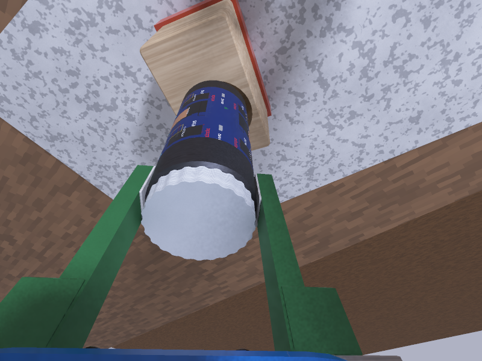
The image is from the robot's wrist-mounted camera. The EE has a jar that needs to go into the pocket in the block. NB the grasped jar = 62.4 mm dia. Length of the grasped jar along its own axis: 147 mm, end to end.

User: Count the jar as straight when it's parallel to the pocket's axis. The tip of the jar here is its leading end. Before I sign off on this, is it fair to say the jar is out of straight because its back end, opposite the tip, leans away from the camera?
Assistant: No
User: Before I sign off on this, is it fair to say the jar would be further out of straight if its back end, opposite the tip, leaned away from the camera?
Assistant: No
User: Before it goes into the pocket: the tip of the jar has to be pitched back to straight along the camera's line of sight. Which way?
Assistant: Toward the lens
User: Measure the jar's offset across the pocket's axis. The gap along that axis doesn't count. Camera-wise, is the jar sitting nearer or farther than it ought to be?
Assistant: nearer
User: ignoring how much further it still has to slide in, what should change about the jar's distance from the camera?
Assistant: make it farther
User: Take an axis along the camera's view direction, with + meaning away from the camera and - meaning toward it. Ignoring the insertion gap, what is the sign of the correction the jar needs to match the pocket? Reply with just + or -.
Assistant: +
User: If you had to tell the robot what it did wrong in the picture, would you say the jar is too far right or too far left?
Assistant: I'd say it's too far left.
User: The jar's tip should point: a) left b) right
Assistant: b
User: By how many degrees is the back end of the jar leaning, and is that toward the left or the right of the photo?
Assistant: 2°, toward the right.
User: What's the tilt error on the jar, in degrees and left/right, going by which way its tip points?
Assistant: 2° left
